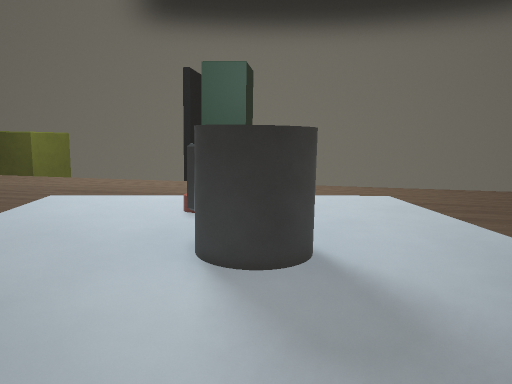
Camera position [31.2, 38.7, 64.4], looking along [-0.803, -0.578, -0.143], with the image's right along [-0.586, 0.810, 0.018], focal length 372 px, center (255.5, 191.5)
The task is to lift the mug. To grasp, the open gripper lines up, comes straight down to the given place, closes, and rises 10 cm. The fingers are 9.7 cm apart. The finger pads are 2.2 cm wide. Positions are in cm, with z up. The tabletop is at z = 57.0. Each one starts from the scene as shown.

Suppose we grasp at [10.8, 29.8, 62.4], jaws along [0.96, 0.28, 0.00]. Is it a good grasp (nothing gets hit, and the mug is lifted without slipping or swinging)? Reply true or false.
false

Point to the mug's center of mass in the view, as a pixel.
[248, 198]

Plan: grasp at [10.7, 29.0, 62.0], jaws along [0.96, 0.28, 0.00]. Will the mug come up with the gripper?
No

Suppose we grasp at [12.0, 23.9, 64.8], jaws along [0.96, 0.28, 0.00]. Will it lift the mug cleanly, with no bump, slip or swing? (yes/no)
yes

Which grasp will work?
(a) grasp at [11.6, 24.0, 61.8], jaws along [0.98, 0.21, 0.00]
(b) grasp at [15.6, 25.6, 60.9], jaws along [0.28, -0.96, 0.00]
(a)

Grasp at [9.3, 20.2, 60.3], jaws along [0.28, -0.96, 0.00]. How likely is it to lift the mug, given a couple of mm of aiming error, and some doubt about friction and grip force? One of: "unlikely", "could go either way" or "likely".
unlikely

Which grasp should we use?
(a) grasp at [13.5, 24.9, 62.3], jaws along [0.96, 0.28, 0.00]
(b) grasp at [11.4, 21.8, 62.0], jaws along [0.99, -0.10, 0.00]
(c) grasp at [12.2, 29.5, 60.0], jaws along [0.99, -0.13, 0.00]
(b)
